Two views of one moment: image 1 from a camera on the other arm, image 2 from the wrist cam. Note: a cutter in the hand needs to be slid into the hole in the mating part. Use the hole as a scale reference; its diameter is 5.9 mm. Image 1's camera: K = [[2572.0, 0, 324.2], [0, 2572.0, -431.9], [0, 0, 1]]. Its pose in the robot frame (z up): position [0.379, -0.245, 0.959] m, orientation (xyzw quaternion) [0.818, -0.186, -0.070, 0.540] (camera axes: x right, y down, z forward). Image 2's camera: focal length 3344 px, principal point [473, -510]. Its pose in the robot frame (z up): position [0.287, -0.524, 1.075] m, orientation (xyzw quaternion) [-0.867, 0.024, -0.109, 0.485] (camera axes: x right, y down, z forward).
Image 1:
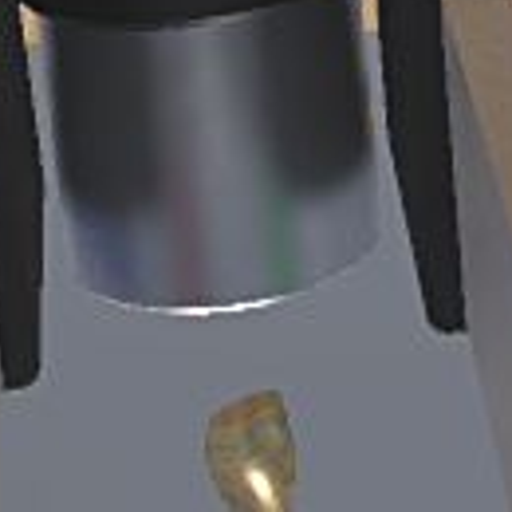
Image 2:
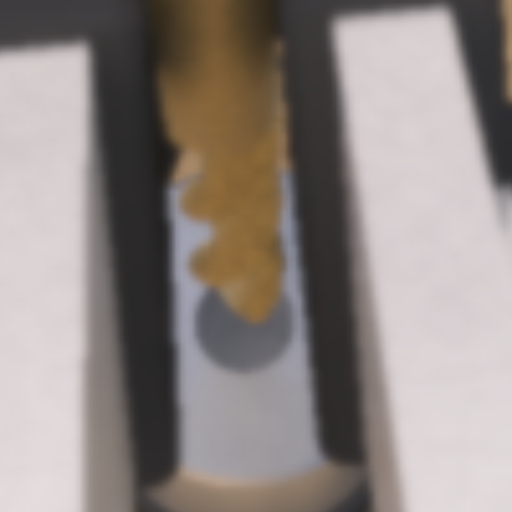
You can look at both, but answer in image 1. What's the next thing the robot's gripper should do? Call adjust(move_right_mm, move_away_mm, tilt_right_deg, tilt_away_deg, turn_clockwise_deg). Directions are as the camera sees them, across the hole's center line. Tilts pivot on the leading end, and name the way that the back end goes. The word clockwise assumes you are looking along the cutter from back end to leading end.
adjust(0.0, -0.1, 0, 0, 0)
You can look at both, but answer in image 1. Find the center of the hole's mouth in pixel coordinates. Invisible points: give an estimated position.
[226, 243]
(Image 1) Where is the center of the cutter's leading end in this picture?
[244, 408]
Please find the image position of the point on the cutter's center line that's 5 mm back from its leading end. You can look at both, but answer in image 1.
[253, 487]
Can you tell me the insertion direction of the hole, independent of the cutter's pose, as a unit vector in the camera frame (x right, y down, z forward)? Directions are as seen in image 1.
[-0.10, -0.98, -0.16]
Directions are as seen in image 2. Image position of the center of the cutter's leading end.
[238, 280]
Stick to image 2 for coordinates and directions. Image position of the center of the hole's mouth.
[244, 321]
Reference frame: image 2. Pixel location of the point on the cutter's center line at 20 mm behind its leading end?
[229, 186]
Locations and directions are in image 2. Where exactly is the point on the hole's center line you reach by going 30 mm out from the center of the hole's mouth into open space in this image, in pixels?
[228, 188]
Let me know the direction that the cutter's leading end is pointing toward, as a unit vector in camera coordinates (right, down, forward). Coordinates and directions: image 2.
[-0.04, 0.45, 0.89]
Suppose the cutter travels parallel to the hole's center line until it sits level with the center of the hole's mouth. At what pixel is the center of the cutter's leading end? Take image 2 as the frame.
[243, 322]
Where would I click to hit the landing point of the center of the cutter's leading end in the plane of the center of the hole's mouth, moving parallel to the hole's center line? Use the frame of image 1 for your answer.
[225, 242]
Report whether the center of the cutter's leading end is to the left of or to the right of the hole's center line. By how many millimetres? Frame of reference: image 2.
Left, 0.1 mm
